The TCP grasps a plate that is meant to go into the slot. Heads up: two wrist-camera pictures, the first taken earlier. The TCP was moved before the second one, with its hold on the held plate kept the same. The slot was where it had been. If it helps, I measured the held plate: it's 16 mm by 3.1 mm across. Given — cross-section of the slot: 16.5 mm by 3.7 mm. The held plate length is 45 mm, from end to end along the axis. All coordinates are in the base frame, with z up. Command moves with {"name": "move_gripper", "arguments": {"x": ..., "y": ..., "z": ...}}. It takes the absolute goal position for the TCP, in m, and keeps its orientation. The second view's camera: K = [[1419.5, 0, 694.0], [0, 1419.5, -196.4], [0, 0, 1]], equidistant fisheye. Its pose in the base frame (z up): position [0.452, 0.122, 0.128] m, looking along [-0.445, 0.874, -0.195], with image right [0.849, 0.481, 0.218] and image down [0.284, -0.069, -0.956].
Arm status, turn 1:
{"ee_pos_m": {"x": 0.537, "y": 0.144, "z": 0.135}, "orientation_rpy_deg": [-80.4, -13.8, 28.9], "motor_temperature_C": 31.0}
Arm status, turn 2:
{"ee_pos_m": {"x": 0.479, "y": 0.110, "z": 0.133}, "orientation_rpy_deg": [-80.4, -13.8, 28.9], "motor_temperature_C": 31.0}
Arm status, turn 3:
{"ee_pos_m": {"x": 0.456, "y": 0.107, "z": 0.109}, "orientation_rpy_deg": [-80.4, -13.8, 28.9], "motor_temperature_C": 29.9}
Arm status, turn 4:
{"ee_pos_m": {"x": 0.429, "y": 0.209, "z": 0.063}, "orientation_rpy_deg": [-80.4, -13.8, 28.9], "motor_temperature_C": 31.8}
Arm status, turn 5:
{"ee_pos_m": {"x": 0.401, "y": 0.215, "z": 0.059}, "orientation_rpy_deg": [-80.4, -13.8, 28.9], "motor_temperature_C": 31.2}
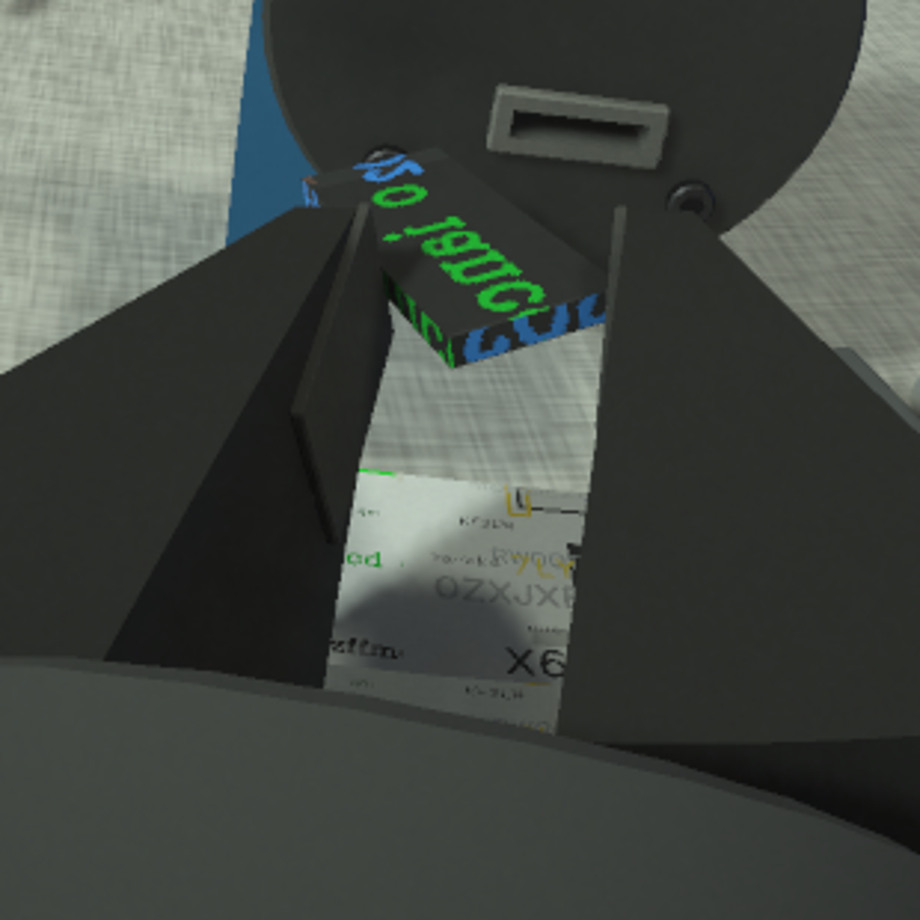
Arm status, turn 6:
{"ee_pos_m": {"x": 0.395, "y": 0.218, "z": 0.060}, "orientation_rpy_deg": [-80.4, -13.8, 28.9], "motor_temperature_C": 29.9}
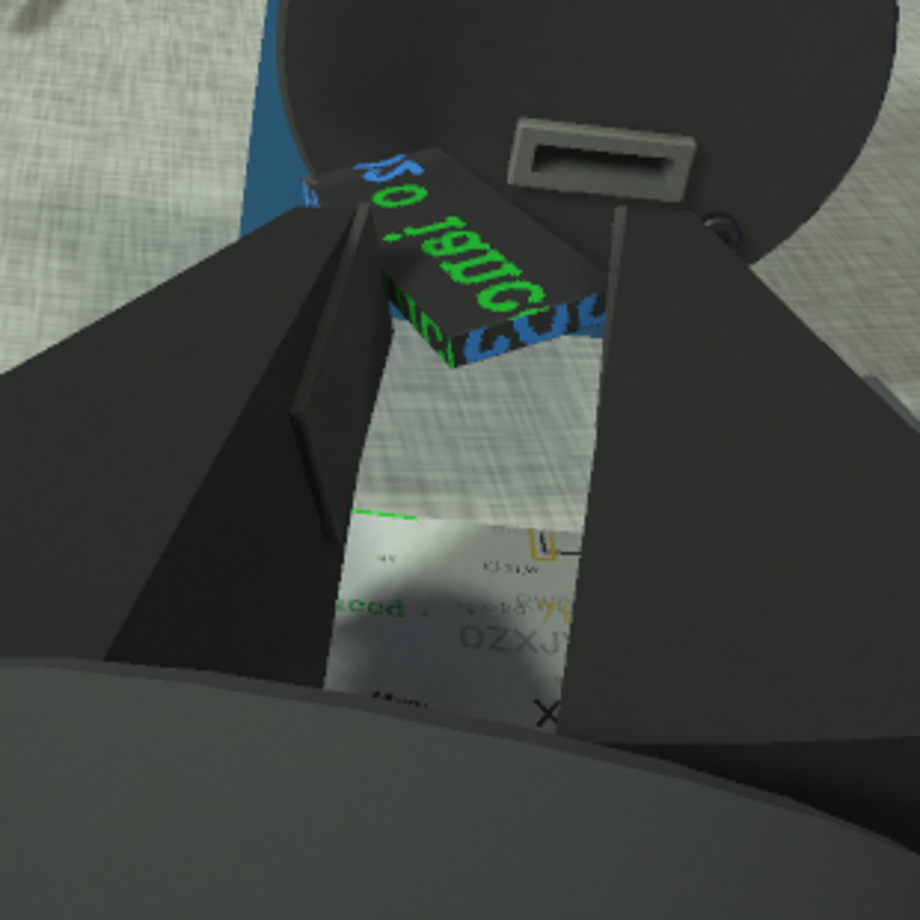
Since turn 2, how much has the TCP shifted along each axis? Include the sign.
{"x": -0.084, "y": 0.108, "z": -0.073}
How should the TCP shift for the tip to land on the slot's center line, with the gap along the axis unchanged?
{"name": "move_gripper", "arguments": {"x": 0.414, "y": 0.236, "z": 0.063}}
